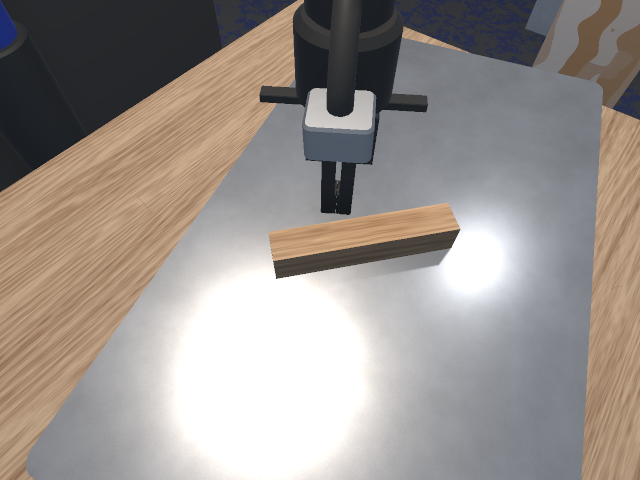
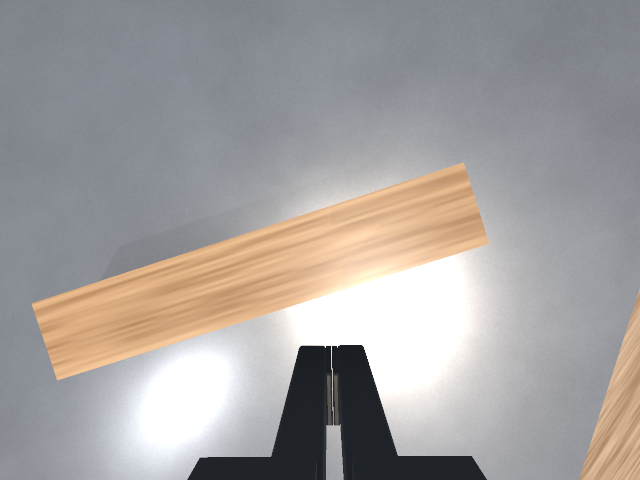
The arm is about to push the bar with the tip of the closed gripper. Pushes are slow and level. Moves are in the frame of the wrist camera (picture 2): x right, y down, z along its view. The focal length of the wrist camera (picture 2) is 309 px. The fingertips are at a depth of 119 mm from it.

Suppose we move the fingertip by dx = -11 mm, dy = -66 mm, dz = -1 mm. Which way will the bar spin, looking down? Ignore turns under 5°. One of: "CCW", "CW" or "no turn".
CCW

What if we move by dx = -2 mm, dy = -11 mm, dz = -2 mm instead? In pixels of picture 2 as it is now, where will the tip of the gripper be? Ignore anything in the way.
(327, 338)
